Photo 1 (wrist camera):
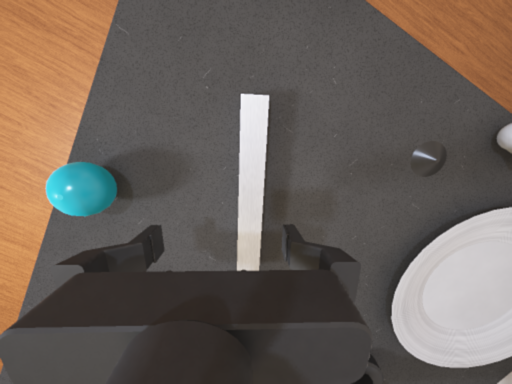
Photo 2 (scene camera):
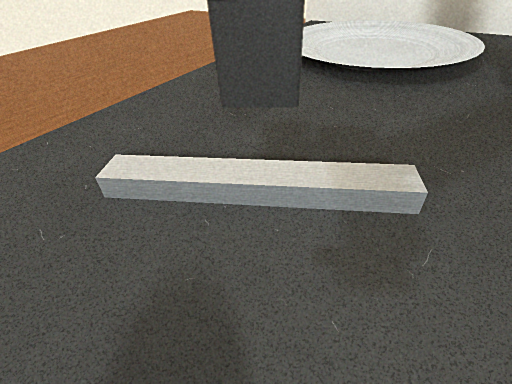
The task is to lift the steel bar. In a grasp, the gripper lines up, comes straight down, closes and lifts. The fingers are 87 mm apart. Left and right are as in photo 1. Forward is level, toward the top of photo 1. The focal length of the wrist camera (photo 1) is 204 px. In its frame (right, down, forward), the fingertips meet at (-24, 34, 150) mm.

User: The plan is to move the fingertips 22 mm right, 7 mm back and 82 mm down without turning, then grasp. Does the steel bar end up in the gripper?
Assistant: Yes

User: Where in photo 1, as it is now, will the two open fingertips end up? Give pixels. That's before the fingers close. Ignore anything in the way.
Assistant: (213, 207) and (290, 207)

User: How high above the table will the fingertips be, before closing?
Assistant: 8 mm

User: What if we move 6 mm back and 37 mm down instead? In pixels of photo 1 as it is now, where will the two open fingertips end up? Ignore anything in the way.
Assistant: (180, 223) and (276, 223)

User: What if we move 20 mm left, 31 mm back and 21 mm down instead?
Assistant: (153, 258) and (254, 257)

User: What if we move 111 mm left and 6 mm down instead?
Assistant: (15, 236) and (134, 235)

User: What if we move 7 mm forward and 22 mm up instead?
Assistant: (147, 244) and (287, 243)
